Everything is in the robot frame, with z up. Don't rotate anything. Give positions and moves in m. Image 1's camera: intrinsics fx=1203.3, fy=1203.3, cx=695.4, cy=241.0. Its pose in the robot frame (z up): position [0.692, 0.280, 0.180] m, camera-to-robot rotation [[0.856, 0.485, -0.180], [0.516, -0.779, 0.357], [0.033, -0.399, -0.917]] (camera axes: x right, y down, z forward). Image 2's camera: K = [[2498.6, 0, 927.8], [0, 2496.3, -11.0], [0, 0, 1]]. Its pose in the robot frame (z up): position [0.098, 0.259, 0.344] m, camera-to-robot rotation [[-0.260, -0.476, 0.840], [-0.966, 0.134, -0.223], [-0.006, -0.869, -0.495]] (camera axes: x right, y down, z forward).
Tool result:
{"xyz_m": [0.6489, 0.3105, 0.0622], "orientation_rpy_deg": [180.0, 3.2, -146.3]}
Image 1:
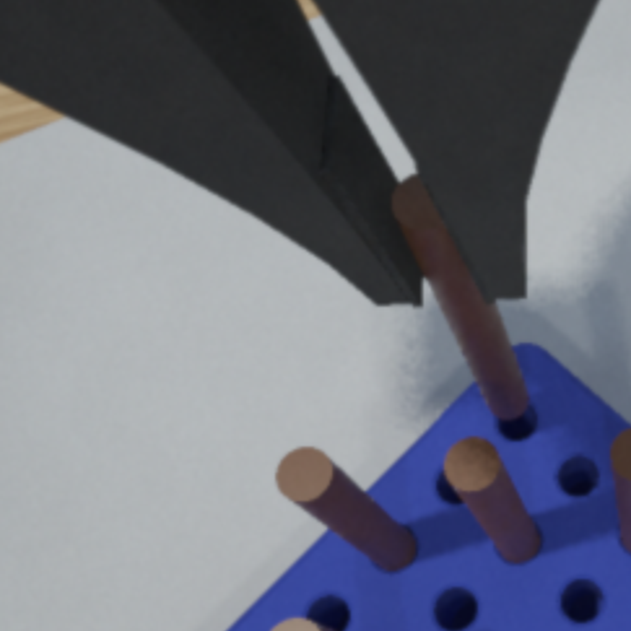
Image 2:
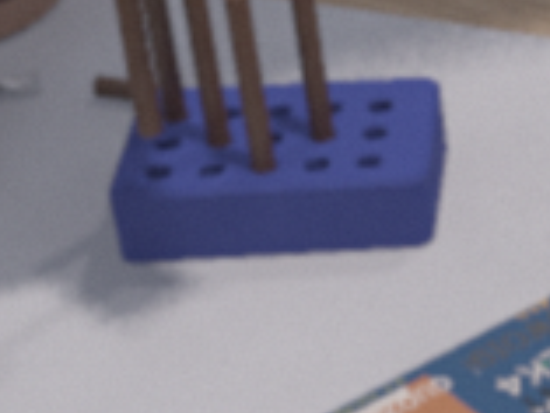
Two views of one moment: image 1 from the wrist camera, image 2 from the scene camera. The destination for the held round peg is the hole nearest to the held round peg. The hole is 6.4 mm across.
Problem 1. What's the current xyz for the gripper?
[0.6489, 0.3105, 0.0622]
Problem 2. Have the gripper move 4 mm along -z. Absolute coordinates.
[0.6489, 0.3105, 0.0582]
